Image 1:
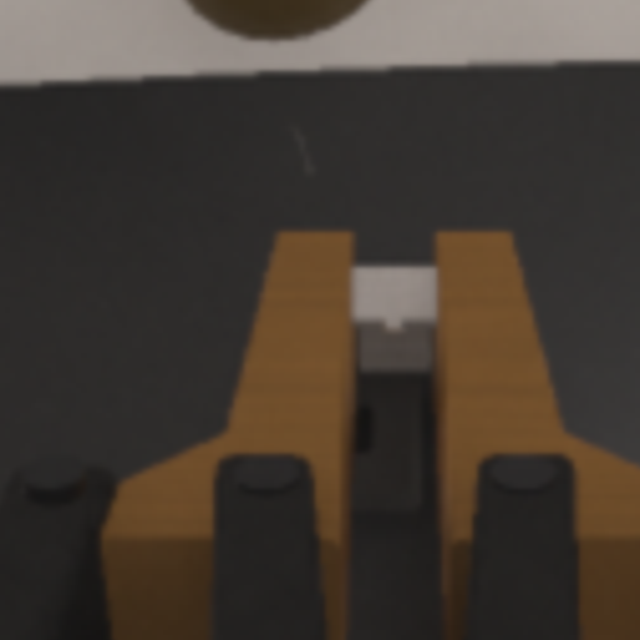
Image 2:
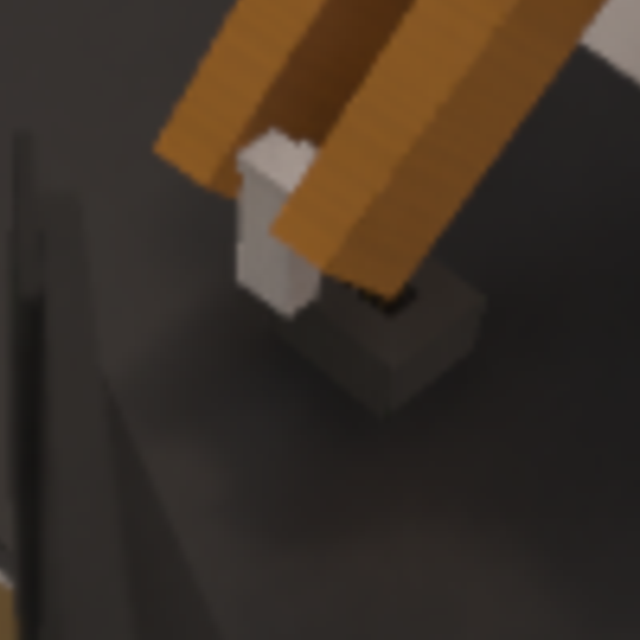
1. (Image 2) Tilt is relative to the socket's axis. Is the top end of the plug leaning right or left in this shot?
Left.
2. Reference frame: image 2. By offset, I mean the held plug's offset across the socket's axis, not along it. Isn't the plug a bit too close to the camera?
Yes
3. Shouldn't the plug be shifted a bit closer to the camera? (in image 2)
No
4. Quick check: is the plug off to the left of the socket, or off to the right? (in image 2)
It's off to the left.
